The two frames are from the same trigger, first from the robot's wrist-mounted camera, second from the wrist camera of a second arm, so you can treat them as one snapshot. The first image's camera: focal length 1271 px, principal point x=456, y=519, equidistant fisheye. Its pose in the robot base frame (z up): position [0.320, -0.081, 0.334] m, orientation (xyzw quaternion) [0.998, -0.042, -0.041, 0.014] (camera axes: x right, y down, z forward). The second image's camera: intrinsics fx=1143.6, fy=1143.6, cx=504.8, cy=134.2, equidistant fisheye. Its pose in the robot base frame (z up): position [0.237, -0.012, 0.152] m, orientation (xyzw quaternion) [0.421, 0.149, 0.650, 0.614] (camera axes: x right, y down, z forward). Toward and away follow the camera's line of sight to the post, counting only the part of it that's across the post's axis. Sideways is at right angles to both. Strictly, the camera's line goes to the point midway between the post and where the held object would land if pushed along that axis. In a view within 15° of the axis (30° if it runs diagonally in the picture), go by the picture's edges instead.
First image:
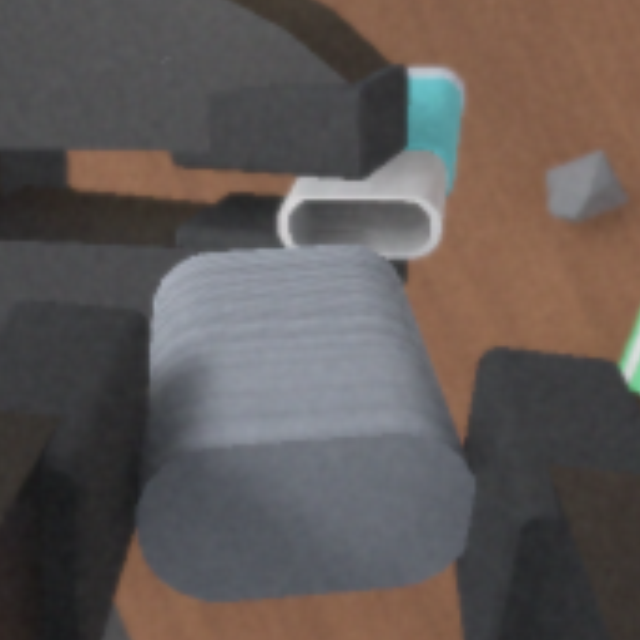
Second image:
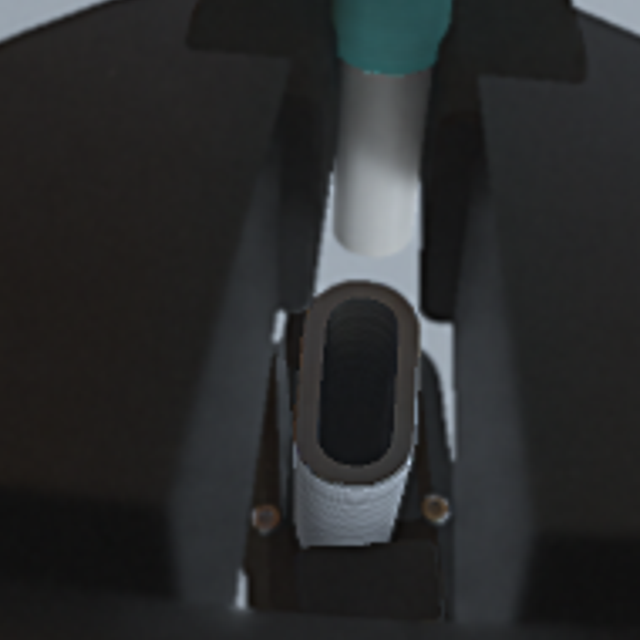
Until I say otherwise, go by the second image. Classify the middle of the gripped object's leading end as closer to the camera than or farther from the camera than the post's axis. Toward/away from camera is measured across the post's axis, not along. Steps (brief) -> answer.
The second image: leading end at x=358, y=379, post at x=375, y=179
The first image: leading end at x=279, y=309, post at x=359, y=226
Let g be the gap along the axis, d the offset away from the second image's camera, and s the offset to the right in the second image
s ≈ -0.2 mm
In the second image it looks 19.1 mm out along the axis: 0.69 g - 0.72 d = 19.1
In the first image it looks -4.4 mm across the axis (right is positive): 0.95 d - 0.3 s = -4.4
Solving: g = 22.8 mm, d = -4.7 mm
So: Closer
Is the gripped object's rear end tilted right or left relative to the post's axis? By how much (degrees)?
1° left
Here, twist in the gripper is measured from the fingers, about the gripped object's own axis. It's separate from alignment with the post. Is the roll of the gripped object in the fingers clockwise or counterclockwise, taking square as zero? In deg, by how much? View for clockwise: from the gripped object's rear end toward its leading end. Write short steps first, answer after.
Across its leading end, its midline runs from x=298, y=373 to x=419, y=384
Square in the fingers, that would run from x=298, y=381 to x=418, y=377
So it's rolled about 8° counterclockwise
So: 8° counterclockwise
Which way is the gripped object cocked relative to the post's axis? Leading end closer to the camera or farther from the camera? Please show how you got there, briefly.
Leading end at x=358, y=379
30 mm back along its center line: x=347, y=472
If it were straight, that would be at x=349, y=520
The difference has a component of 45.3 px farther from the camera
At about 7.4 px/mm, that's 45.3 / 7.4 = 6.1 mm
Its rear end leans asin(6.1 / 30) = 12° that way, so its leading end points closer to the camera
So: Closer
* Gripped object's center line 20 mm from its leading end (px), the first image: x=293, y=417
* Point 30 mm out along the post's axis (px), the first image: x=322, y=342
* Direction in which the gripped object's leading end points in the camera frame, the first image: [-0.18, -0.53, 0.83]
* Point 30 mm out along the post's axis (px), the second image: x=360, y=381
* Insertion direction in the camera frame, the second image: [0.14, -0.72, -0.68]
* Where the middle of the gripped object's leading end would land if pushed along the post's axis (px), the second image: x=370, y=221
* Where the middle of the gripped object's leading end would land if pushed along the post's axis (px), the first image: x=313, y=227
